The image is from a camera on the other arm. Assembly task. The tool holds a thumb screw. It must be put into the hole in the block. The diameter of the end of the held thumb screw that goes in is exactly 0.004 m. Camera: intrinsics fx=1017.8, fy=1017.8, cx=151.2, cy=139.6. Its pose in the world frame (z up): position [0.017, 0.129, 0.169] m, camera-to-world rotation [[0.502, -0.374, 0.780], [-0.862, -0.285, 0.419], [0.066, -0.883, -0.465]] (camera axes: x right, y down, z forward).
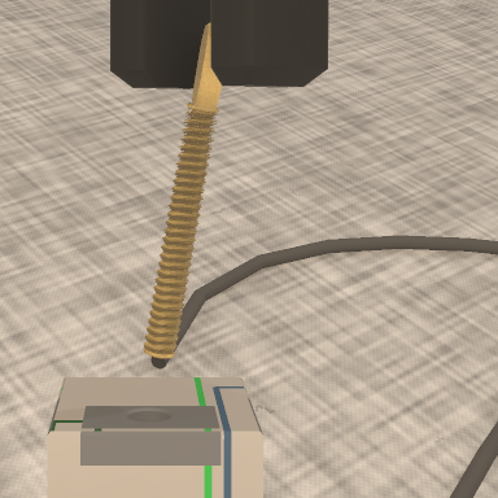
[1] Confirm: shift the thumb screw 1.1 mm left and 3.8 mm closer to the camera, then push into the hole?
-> Not yet. Tilt the thumb screw's tail end 9.7° left and 4.2° farther from the camera, pivoting on its tip. Then make that move, and guide it straight in.
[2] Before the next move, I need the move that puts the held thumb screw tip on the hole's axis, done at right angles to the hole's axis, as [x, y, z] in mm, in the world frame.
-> [-3.6, -0.6, 1.6]
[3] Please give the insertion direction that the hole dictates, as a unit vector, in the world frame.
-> [-0.35, -0.27, -0.90]
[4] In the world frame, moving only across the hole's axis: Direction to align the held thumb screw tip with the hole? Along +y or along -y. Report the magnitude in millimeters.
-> 0.6 mm -y
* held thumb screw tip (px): (158, 353)
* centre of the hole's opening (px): (148, 414)
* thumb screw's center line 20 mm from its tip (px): (188, 189)
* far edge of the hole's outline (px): (149, 408)
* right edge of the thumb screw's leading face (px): (174, 356)
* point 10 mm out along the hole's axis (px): (149, 328)
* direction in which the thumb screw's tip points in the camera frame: [-0.17, 0.98, 0.10]
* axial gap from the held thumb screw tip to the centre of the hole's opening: 6.2 mm
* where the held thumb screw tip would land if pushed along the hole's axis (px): (158, 405)
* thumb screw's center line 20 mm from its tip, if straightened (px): (159, 185)
